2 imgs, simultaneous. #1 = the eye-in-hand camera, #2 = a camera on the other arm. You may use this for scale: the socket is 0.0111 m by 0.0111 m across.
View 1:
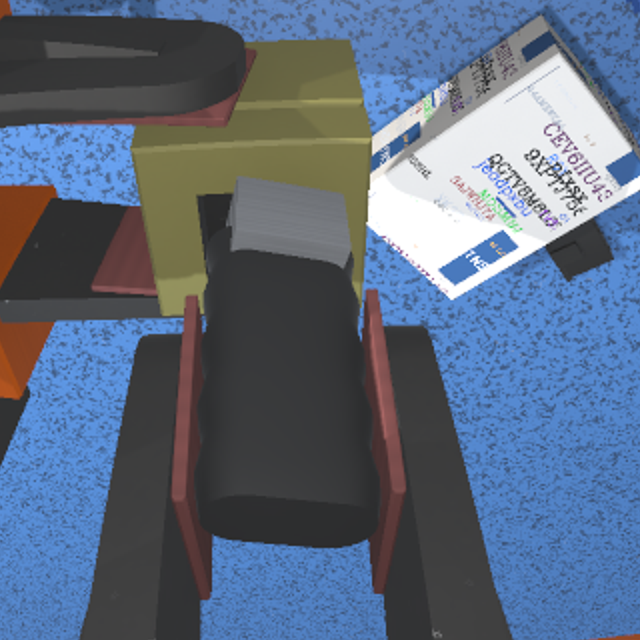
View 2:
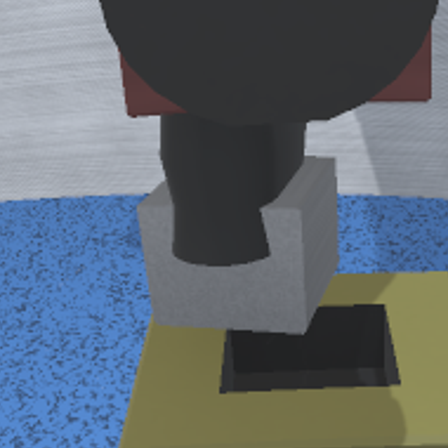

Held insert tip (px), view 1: [279, 223]
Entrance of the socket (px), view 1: [256, 236]
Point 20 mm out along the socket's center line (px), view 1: [257, 388]
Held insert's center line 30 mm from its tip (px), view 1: [288, 493]
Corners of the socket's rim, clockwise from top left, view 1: [196, 195], [311, 190], [311, 274], [206, 278]
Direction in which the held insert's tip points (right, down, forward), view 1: [-0.02, -0.81, 0.58]
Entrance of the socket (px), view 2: [308, 344]
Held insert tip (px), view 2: [250, 295]
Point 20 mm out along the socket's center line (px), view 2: [292, 41]
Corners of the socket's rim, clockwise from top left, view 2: [227, 310], [384, 303], [401, 385], [219, 393]
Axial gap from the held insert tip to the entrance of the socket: 2.6 mm
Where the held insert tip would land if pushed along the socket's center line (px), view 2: [253, 330]
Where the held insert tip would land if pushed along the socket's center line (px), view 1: [278, 206]
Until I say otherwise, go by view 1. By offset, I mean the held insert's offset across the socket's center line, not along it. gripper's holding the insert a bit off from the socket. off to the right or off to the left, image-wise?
to the right
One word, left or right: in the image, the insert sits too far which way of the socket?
right
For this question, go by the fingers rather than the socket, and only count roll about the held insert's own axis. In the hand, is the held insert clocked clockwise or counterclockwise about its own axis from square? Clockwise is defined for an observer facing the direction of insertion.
Clockwise
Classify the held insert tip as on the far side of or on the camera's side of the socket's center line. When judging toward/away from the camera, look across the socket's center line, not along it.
Camera's side
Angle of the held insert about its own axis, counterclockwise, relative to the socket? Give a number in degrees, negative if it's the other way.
-14
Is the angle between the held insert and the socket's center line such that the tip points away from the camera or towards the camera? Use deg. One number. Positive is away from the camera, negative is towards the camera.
0
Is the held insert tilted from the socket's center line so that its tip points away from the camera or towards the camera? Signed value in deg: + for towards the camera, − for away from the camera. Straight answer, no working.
0
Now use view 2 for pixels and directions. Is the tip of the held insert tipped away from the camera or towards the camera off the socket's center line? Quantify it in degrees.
0 degrees
